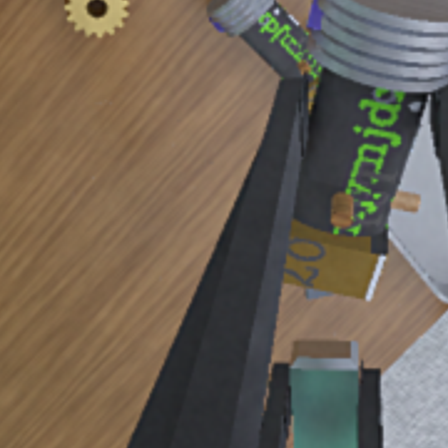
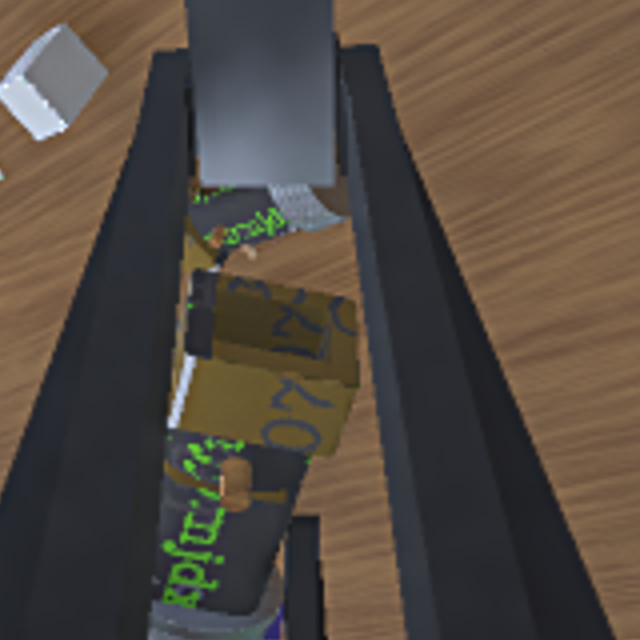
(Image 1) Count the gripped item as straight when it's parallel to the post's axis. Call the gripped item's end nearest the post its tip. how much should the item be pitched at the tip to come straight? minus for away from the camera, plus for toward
+11.8°
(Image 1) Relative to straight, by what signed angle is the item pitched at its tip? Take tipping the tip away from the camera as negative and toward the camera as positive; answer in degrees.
-11.8°
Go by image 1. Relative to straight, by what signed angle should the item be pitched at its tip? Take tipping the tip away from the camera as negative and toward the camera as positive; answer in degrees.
+11.8°
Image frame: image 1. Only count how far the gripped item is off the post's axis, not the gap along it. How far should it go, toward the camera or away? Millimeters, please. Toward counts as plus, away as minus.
-4.3 mm
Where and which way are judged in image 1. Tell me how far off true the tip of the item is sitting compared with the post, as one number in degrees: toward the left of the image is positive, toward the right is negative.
13.4°
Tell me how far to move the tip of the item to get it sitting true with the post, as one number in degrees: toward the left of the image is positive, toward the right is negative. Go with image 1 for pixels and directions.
-13.4°
